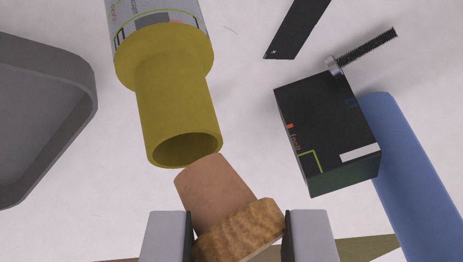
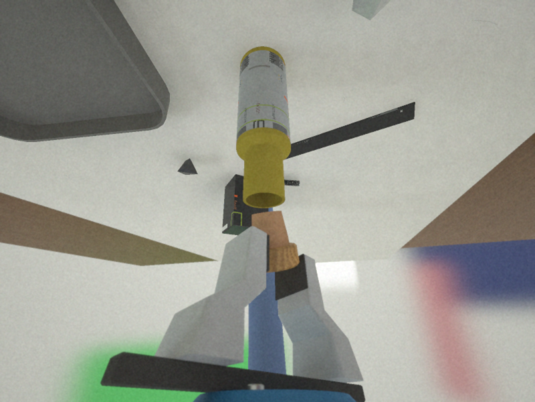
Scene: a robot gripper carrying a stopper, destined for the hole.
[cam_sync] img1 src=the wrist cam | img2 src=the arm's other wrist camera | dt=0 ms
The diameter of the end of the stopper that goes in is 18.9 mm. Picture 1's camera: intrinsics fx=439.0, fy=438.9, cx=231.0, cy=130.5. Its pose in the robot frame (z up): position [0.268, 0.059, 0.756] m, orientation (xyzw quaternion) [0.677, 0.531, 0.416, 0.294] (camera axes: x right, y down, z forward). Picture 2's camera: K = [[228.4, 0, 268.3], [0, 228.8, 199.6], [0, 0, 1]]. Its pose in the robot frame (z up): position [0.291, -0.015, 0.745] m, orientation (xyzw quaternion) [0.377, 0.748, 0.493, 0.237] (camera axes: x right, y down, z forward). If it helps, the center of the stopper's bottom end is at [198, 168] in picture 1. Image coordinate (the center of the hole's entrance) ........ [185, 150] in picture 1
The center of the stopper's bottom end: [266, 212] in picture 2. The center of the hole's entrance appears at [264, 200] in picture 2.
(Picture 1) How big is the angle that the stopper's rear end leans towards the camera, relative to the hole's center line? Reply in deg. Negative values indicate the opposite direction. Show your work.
If it were straight, the stopper would be seen about 65° from end-on
It's seen about 75° from end-on
Its rear end leans 75 - 65 = 10° farther from the camera, so its leading end points closer to the camera
=> -10
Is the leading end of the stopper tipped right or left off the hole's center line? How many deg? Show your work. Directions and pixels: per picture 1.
Leading end at [198, 168]
20 mm back along its center line: [235, 230]
If it were straight, that would be at [214, 236]
The difference has a component of 21.9 px right
At about 3.78 px/mm, that's 21.9 / 3.78 = 5.8 mm
Its rear end leans asin(5.8 / 20) = 17° that way, so its leading end points left
=> 17 degrees left
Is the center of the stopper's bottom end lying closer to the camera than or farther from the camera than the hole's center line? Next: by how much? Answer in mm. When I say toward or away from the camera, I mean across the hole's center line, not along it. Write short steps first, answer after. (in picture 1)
Picture 1: leading end at [198, 168], hole at [185, 150]
Picture 2: leading end at [266, 212], hole at [264, 200]
Let g be the gap along the axis, d the offset away from picture 1's camera, and s the offset to the right in picture 1
s ≈ 2.2 mm
In picture 1 it looks 5.8 mm out along the axis: 0.88 g + 0.47 d = 5.8
In picture 2 it looks 1.2 mm across the axis (right is positive): -0.64 d + 0.76 s = 1.2
Solving: g = 6.2 mm, d = 0.7 mm
=> 0.7 mm farther
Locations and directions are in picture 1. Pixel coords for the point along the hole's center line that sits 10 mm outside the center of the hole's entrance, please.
[193, 181]
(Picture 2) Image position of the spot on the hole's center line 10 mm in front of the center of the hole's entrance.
[264, 218]
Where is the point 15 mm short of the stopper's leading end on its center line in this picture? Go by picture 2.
[270, 241]
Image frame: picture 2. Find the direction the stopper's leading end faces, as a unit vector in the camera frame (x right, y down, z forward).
[-0.14, -0.99, 0.10]
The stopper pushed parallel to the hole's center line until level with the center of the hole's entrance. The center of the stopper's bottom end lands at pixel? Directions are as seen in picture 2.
[266, 201]
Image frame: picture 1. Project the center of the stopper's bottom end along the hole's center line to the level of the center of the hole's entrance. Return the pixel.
[193, 149]
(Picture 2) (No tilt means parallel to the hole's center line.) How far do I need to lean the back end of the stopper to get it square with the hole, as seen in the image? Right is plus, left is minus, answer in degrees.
-7°
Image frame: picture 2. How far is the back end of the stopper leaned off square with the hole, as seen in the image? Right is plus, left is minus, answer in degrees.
7°
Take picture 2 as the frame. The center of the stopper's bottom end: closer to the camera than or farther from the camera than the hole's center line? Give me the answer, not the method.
Farther
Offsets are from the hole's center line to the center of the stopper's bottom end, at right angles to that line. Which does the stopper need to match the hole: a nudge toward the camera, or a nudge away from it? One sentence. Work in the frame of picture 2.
It needs a nudge toward the camera.
